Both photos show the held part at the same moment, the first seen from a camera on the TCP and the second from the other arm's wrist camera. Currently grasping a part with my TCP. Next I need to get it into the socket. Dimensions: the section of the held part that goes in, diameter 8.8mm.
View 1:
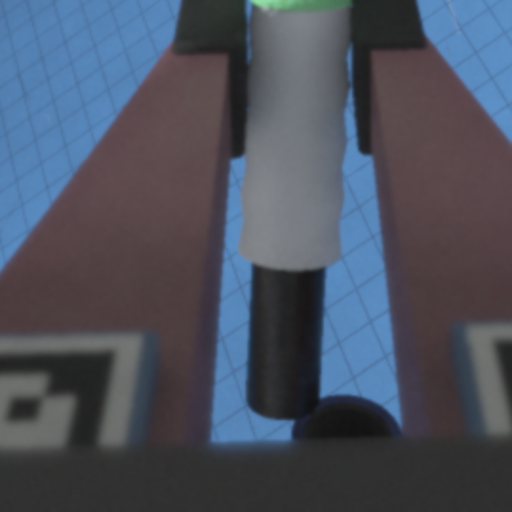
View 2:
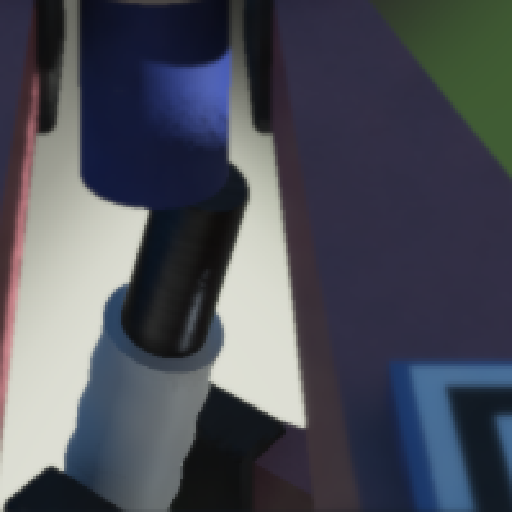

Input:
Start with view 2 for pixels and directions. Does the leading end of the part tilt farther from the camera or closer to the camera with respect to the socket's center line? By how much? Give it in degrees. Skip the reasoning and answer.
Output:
closer, 11°

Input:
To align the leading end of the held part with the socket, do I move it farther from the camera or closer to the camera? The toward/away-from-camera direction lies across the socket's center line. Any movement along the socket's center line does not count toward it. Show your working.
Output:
View 2: leading end at (205, 180), socket at (154, 171)
View 1: leading end at (282, 402), socket at (347, 436)
Let g be the gap along the axis, d the offset away from view 2's camera, and s the offset to the right in view 2
s ≈ 4.7 mm
In view 2 it looks 0.8 mm out along the axis: 0.88 g - 0.47 d + 0.01 s = 0.8
In view 1 it looks -8.0 mm across the axis (right is positive): -0.84 d - 0.54 s = -8.0
Solving: g = 4.3 mm, d = 6.5 mm
Final answer: closer

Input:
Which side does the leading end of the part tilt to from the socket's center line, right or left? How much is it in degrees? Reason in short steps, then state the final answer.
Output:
Leading end at (205, 180)
30 mm back along its center line: (138, 411)
If it were straight, that would be at (203, 460)
The difference has a component of 65.6 px left
At about 10.07 px/mm, that's 65.6 / 10.07 = 6.5 mm
Its rear end leans asin(6.5 / 30) = 13° that way, so its leading end points right
Final answer: right, 13°

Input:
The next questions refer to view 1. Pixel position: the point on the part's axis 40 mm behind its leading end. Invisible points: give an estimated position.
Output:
(298, 63)

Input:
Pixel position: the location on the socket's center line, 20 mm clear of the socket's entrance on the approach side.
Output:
(360, 297)

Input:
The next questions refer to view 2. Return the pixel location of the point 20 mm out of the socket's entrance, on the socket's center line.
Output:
(154, 369)

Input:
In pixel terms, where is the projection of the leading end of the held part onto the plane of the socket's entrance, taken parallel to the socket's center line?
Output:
(206, 138)

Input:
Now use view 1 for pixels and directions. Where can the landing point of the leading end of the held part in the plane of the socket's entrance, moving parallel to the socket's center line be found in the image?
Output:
(280, 431)

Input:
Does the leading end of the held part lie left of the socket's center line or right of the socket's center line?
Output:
left
